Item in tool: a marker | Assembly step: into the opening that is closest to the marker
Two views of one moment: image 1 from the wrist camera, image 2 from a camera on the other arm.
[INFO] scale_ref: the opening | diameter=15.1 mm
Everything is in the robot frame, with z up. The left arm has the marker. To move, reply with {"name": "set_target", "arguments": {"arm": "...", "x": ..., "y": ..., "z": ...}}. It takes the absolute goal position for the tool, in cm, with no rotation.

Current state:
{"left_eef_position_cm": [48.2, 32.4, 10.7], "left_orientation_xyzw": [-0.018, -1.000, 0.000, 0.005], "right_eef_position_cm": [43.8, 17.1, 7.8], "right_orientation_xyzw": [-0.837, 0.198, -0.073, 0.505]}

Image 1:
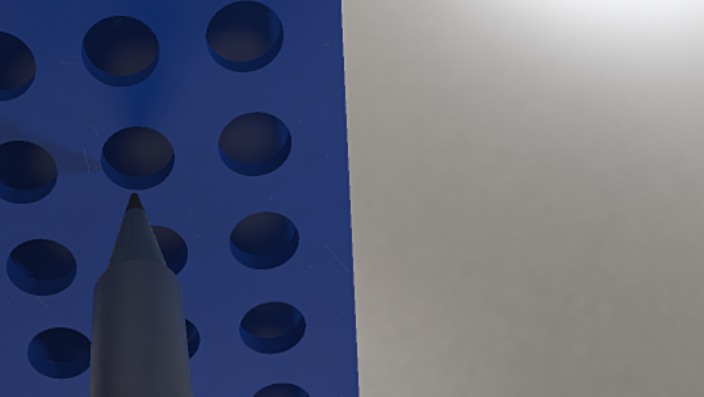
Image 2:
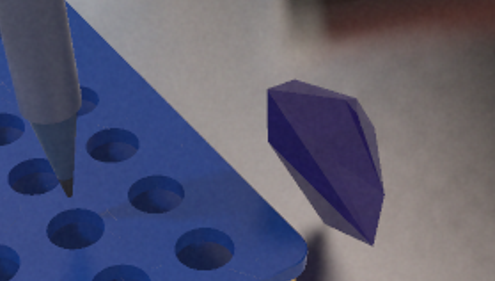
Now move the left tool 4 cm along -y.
{"name": "set_target", "arguments": {"arm": "left", "x": 48.2, "y": 28.4, "z": 10.7}}
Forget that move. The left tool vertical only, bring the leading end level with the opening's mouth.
{"name": "set_target", "arguments": {"arm": "left", "x": 48.2, "y": 32.4, "z": 9.8}}
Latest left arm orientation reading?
[-0.018, -1.000, 0.000, 0.005]
